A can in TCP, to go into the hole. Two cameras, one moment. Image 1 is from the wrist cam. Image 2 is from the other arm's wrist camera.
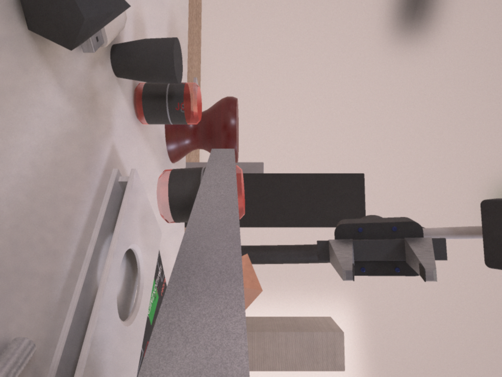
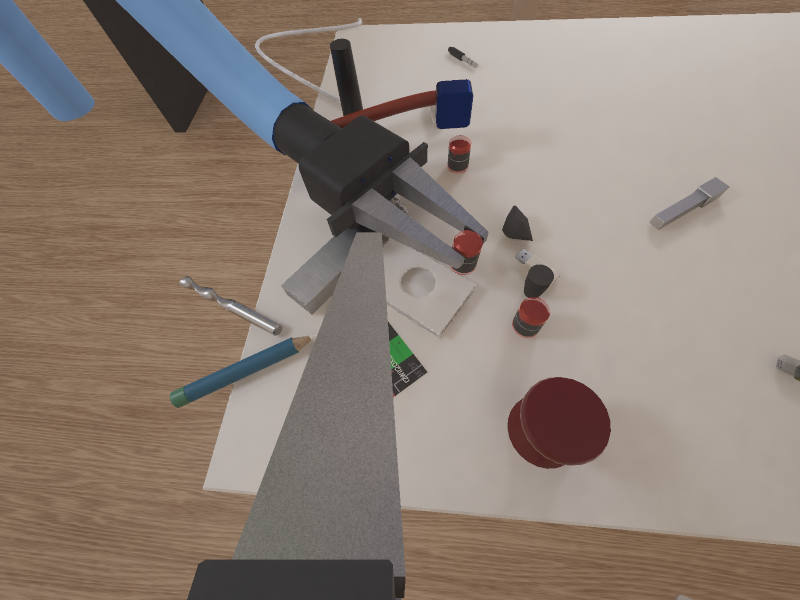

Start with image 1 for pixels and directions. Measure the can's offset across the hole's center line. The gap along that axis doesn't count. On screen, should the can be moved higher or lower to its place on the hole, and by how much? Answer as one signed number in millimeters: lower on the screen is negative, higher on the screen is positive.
-39.3 mm
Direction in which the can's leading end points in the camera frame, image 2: [0.00, 0.49, 0.87]
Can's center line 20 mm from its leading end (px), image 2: [465, 252]
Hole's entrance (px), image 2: [418, 280]

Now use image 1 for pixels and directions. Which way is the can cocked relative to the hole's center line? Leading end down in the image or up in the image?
Down

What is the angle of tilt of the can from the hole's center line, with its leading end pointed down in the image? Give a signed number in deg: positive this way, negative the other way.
3
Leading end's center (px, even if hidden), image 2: [462, 265]
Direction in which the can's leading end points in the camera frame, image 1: [-1.00, 0.06, 0.03]
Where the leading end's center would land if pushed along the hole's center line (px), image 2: [460, 274]

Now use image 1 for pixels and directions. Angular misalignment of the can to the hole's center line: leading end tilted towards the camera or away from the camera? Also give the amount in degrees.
2 degrees away

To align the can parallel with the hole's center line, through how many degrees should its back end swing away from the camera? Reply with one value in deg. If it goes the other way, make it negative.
2
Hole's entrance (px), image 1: [132, 284]
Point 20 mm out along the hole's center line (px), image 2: [417, 269]
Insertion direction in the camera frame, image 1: [-1.00, 0.00, 0.00]
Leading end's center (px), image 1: [163, 196]

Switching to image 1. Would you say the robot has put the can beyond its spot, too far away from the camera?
No

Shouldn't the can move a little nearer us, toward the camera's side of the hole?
No
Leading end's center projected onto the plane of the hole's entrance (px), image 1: [128, 196]
